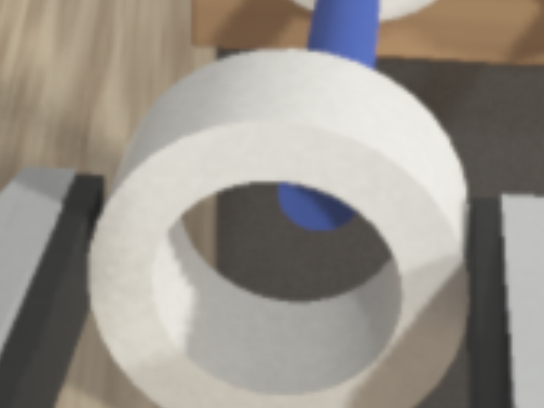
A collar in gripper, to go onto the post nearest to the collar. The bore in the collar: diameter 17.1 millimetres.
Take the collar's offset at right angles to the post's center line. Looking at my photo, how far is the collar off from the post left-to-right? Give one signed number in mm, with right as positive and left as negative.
-1.9 mm
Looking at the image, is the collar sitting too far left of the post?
Yes
